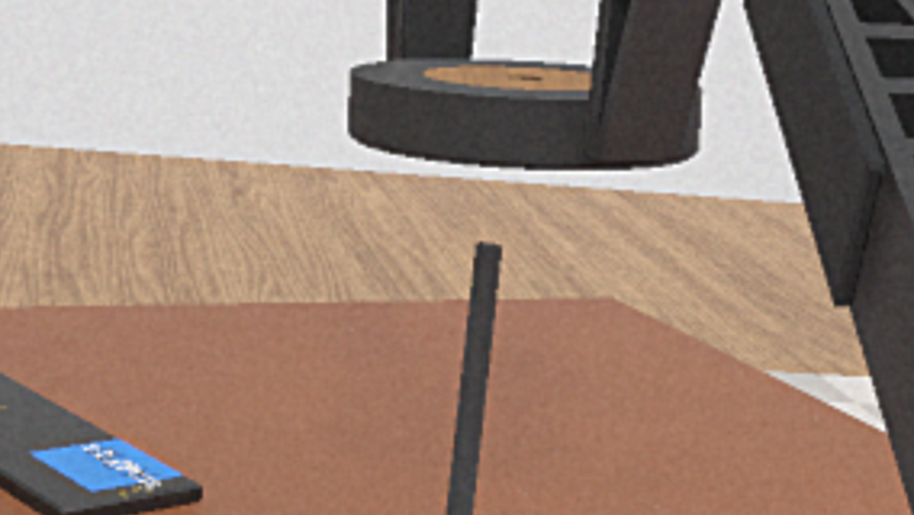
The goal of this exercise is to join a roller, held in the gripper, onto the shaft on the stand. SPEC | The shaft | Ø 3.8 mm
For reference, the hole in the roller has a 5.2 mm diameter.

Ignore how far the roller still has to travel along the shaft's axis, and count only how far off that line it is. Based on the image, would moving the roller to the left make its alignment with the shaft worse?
No
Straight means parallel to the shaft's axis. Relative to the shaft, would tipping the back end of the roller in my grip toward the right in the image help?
Yes
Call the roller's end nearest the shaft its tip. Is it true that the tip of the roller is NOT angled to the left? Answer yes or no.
yes
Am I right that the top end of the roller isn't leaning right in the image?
Yes
